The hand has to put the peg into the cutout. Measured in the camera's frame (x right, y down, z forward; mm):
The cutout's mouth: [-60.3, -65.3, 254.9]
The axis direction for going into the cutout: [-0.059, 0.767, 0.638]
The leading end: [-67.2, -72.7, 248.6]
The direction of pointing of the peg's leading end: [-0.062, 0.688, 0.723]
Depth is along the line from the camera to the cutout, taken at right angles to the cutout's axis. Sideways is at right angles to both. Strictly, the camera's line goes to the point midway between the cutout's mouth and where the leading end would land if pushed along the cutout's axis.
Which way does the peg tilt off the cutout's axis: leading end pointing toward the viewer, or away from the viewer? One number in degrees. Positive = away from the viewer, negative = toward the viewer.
6
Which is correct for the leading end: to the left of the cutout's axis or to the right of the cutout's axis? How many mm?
left, 7.2 mm
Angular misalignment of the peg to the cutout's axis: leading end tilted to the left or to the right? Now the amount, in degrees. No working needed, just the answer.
right, 1 deg
